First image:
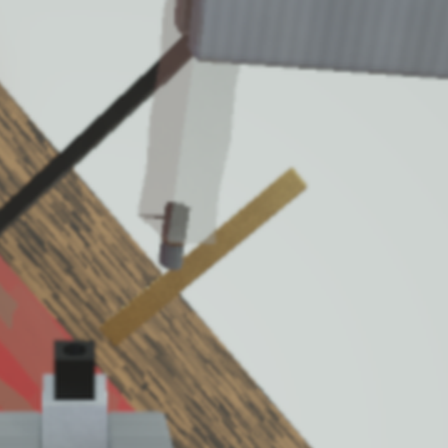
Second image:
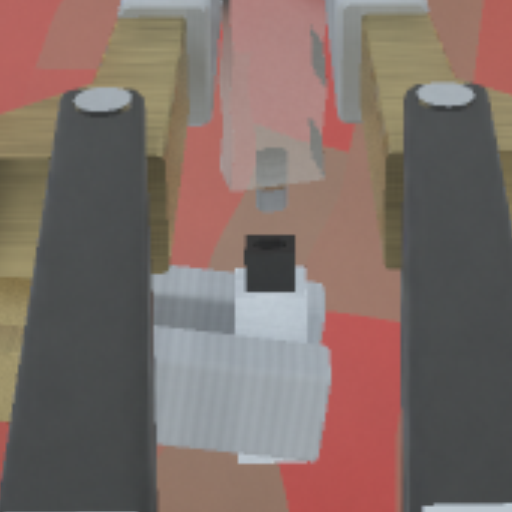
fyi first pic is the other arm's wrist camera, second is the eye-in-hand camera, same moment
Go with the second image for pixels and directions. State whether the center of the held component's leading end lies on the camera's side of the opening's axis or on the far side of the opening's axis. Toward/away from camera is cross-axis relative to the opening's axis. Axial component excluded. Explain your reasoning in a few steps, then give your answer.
The second image: tip at (271, 206), opening at (269, 244)
The first image: tip at (169, 265), opening at (74, 349)
Let g be the gap along the axis, d the offset away from the second image's camera, and s the offset to the right in the second image
s ≈ 0.3 mm
In the second image it looks 4.8 mm out along the axis: 0.89 g + 0.46 d = 4.8
In the first image it looks 12.4 mm across the axis (right is positive): -1.0 d = 12.4
Solving: g = 11.8 mm, d = -12.4 mm
Answer: Camera's side
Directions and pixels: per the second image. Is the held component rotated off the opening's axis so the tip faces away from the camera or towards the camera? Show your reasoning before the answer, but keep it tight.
If it were straight, the held component would be seen about 64° from end-on
It's seen about 59° from end-on
Its rear end leans 64 - 59 = 5° towards the camera, so its tip points away from the camera
Answer: Away
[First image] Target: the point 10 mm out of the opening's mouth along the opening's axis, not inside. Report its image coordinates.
(74, 278)
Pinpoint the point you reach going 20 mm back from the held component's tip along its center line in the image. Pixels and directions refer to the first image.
(191, 108)
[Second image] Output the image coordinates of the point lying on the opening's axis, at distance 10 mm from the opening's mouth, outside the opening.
(269, 178)
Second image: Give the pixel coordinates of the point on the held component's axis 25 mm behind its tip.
(272, 30)
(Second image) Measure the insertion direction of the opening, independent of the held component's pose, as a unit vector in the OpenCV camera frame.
[0.01, 0.97, 0.25]
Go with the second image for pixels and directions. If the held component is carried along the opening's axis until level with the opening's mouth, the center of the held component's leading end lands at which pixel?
(272, 287)
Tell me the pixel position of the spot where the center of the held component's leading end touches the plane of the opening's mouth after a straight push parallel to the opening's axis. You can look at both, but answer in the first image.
(166, 348)
